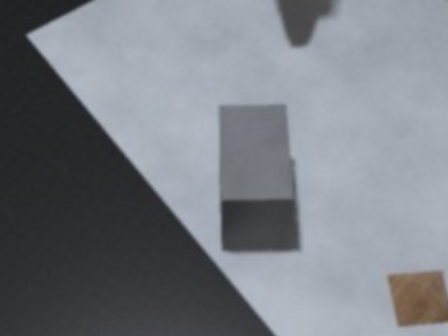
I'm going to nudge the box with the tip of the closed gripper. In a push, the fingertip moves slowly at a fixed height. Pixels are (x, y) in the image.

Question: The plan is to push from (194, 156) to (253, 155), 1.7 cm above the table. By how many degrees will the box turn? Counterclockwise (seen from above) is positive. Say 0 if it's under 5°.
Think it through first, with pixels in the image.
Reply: In the image, it goes mostly right.
The center of mass is at (253, 179). Projected to the push's height, it's at (252, 192).
The push's line passes above the center of mass.
Pushing right, above the center of mass, turns it clockwise.
Answer: -31
